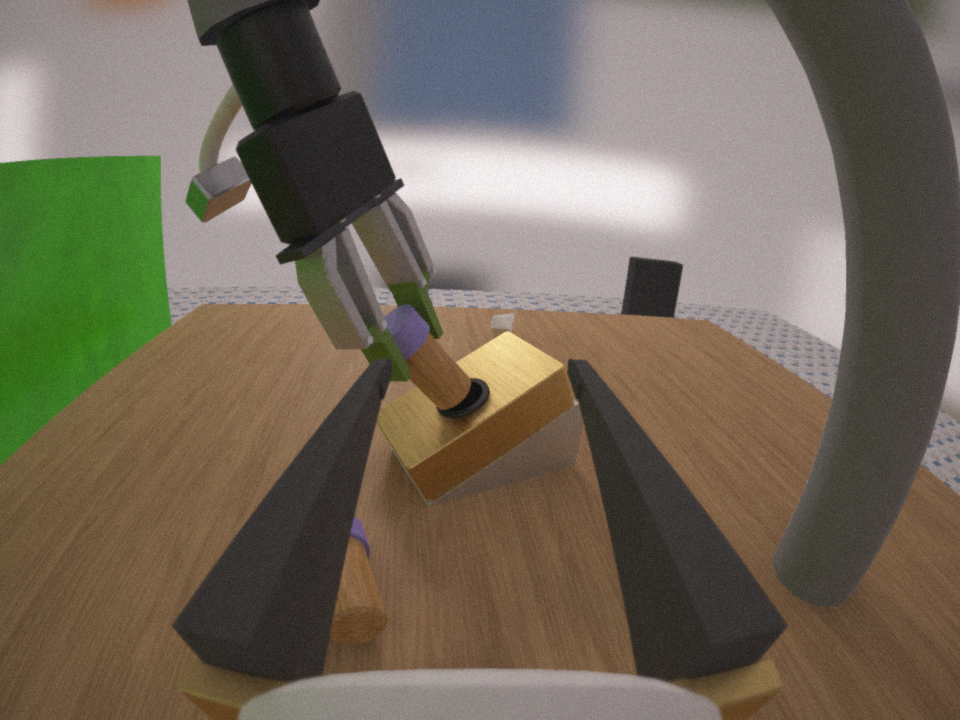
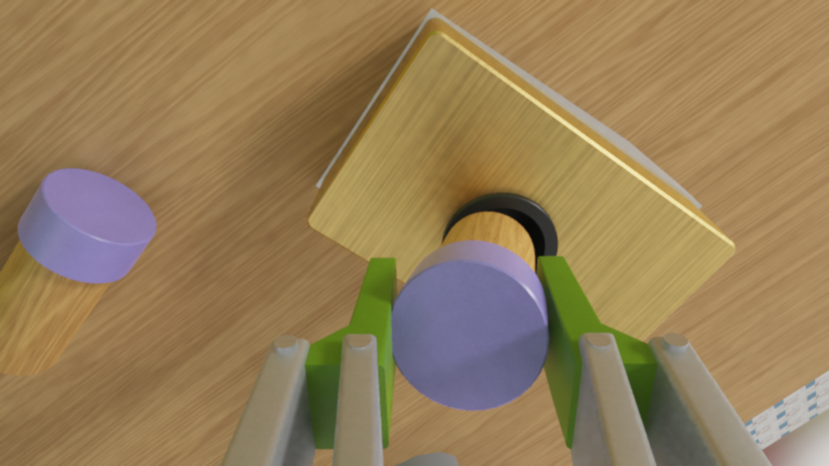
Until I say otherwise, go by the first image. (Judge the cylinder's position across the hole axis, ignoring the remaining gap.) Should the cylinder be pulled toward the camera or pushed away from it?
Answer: pushed
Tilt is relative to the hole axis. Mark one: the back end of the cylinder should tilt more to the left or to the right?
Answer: right
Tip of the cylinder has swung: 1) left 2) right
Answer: 2
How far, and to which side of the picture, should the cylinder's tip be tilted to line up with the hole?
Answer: 15.5° to the left
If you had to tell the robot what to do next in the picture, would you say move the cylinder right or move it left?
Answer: I'd say move it right.
